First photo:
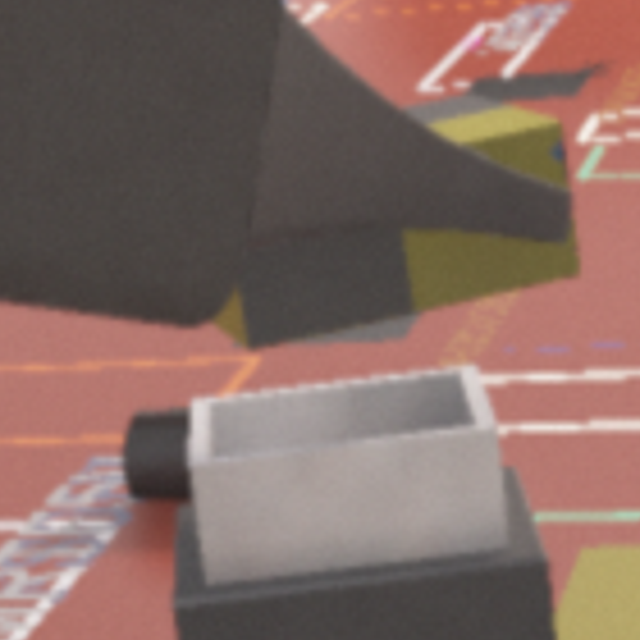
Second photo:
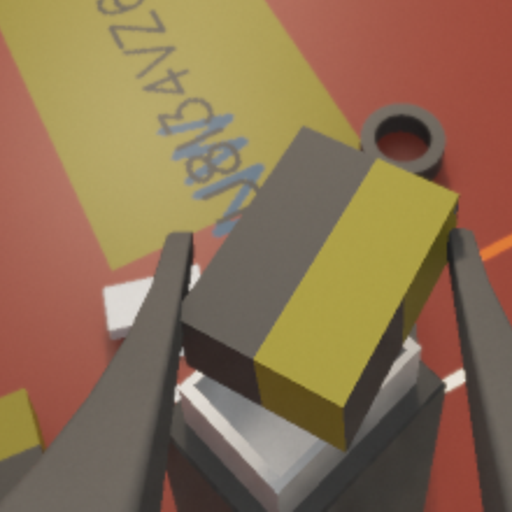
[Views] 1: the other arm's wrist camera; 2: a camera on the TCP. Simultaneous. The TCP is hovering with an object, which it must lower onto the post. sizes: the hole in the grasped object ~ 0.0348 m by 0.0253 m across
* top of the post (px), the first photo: [338, 413]
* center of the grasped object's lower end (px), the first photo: [375, 290]
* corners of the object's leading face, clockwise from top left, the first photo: [181, 303], [486, 234], [581, 276], [248, 353]
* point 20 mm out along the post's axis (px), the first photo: [317, 240]
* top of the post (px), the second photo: [301, 367]
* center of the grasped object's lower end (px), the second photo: [325, 306]
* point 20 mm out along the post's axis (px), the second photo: [299, 310]
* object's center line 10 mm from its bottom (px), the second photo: [322, 275]
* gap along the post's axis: 14 mm
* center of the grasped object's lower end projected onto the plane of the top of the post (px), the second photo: [325, 344]
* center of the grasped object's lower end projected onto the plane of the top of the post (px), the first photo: [388, 407]
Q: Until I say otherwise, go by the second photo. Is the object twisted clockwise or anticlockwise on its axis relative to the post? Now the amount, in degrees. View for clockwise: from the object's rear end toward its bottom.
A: 15.7° anticlockwise
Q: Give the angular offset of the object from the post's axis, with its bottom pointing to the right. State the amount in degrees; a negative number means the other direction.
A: 2.4
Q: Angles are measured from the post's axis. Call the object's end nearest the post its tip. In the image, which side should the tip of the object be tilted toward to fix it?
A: Left
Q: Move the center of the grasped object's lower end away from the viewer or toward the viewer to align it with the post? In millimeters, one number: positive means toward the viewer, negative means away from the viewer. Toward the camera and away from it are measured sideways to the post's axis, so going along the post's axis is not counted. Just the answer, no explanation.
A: 4
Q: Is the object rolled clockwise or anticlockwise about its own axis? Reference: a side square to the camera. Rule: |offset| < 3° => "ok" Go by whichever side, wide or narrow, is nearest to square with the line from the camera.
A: clockwise
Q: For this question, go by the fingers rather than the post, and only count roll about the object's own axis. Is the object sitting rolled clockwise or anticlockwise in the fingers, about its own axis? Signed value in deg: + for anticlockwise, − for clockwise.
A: -29.8
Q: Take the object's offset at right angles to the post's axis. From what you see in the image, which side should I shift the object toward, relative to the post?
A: The left
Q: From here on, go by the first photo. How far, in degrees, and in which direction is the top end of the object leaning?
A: 2.0° to the left
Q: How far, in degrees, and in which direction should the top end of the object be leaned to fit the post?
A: 2.0° to the right
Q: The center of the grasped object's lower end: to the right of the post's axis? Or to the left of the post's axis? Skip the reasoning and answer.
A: right
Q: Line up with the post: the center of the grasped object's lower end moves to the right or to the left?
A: left
